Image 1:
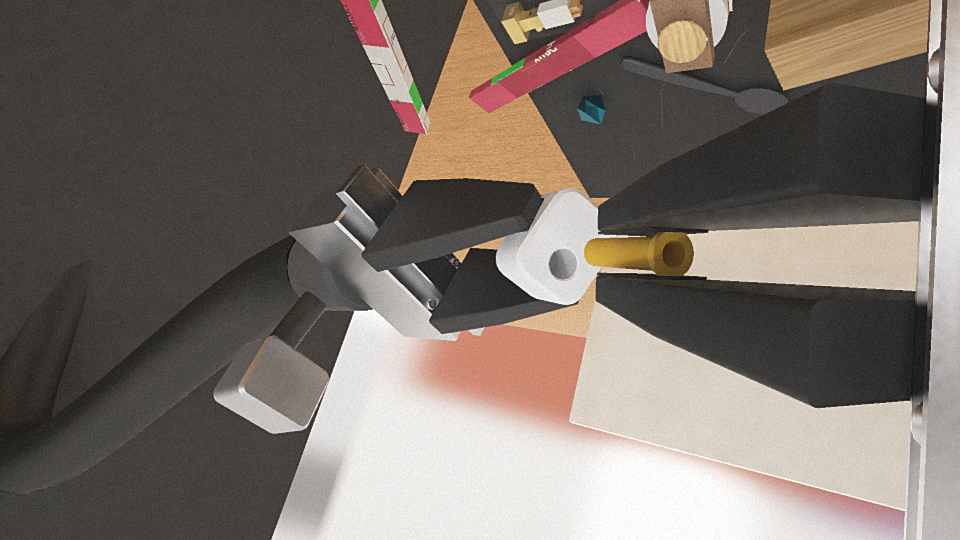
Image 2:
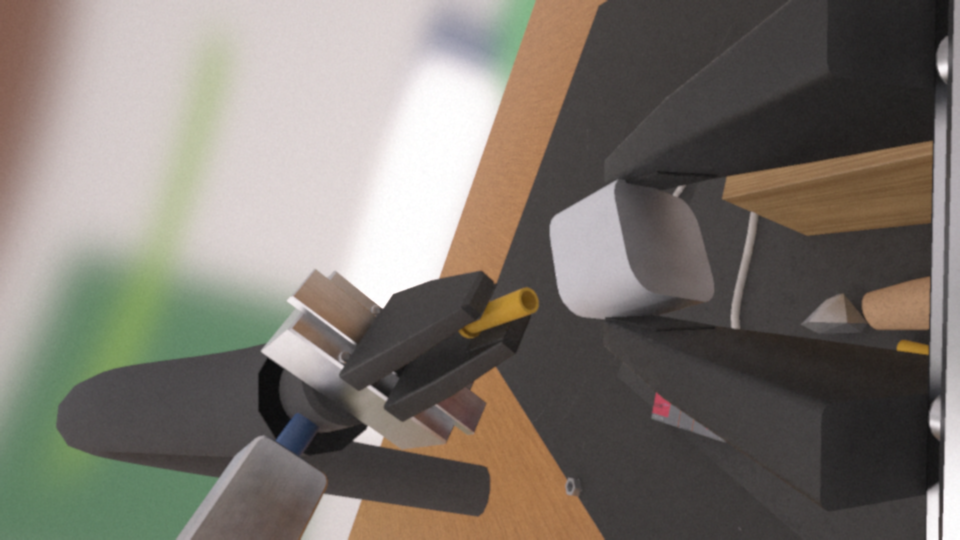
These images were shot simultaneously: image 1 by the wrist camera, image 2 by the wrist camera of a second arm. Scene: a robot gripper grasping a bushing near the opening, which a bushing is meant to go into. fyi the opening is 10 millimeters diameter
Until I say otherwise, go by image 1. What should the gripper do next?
Shift the bushing 4 mm down in the image and 2 mm away from the camera. Then push it straight in.
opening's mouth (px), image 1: (564, 264)
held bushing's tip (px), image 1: (596, 252)
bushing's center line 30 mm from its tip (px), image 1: (670, 254)
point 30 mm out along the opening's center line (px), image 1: (615, 266)
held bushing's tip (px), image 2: (528, 300)
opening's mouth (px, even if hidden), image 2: (580, 262)
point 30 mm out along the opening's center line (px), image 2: (506, 295)
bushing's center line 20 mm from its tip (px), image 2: (487, 315)
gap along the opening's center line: 23 mm
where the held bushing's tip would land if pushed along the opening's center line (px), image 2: (587, 276)
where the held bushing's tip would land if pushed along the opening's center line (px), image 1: (559, 252)
